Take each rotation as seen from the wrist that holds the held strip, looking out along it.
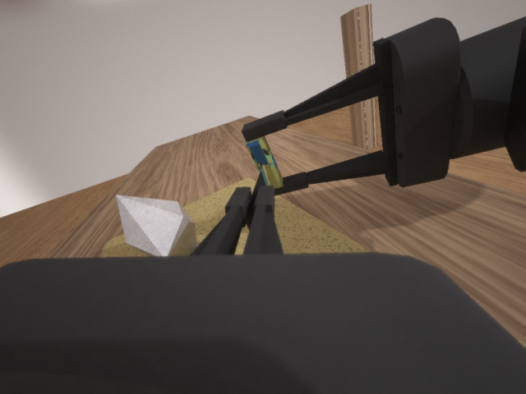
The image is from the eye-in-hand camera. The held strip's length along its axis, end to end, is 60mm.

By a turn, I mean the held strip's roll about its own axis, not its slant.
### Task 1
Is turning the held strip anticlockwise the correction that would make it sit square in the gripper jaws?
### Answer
no
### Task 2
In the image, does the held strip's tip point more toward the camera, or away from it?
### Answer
away
